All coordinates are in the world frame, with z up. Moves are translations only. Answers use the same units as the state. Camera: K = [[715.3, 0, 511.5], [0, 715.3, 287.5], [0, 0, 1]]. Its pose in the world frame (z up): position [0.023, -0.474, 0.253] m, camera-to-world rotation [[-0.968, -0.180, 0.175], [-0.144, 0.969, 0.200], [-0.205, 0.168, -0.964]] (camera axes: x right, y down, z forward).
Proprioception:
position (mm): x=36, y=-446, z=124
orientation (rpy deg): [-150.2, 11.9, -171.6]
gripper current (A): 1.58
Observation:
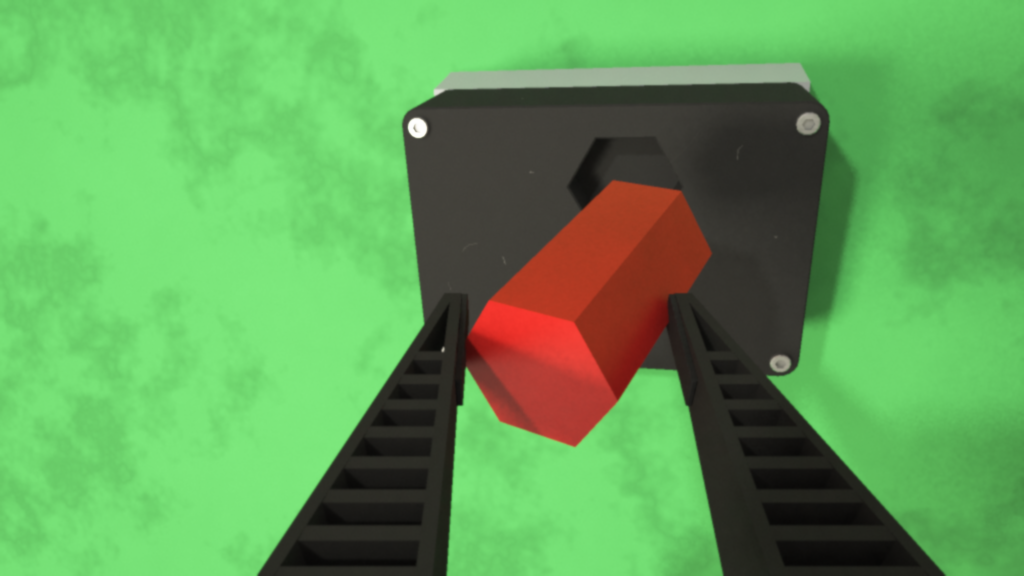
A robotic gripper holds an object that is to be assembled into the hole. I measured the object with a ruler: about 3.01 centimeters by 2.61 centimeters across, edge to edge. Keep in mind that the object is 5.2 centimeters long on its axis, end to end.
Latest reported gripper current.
1.58 A
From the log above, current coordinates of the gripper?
x=36, y=-446, z=124
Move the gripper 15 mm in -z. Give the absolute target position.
x=36, y=-446, z=109
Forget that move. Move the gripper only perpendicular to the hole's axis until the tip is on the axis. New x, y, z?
x=43, y=-443, z=124
